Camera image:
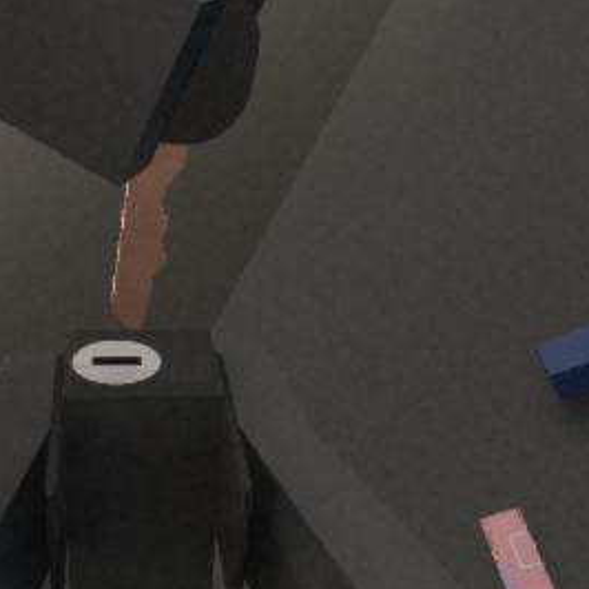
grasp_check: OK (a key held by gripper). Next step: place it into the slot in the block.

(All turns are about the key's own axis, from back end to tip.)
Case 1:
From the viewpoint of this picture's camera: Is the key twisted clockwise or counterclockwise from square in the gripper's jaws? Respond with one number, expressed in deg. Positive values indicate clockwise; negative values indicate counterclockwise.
-26
